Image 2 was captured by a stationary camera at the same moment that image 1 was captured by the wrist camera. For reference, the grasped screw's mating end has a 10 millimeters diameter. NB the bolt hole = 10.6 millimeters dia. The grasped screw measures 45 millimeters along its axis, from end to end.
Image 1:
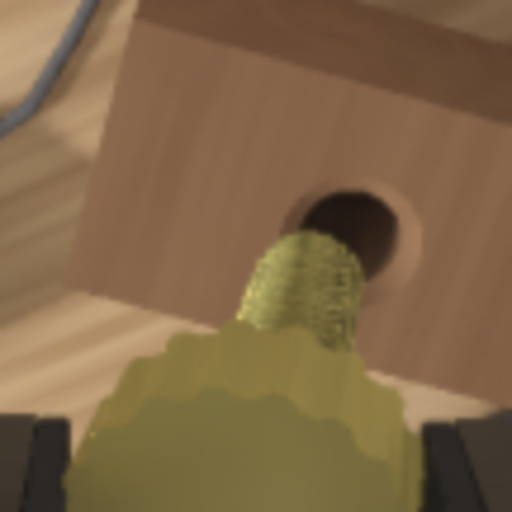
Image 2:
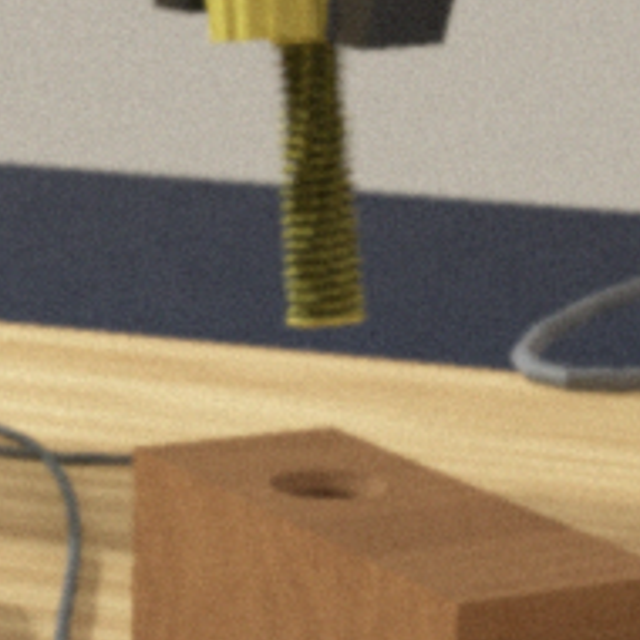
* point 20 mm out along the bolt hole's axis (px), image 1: (361, 327)
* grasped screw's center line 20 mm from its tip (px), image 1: (281, 380)
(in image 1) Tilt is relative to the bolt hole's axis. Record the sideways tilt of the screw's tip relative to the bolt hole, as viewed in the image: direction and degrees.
Right, 7°
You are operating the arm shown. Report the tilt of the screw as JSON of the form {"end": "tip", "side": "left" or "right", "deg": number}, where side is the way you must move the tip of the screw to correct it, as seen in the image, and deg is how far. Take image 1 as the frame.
{"end": "tip", "side": "left", "deg": 7}
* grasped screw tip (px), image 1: (308, 281)
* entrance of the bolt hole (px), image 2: (328, 484)
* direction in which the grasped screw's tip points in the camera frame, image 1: [0.20, -0.47, 0.86]
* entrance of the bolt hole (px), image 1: (350, 245)
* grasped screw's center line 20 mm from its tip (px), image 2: (316, 159)
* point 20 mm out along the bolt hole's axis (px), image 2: (332, 325)
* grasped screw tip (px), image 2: (327, 321)
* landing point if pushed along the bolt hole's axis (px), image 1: (303, 207)
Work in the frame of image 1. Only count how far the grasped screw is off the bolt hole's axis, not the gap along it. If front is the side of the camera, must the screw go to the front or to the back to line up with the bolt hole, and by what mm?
To the back, 4.7 mm.
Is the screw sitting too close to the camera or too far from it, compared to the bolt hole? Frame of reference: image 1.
Too close
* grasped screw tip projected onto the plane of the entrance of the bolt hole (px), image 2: (322, 471)
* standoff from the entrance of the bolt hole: 19.2 mm
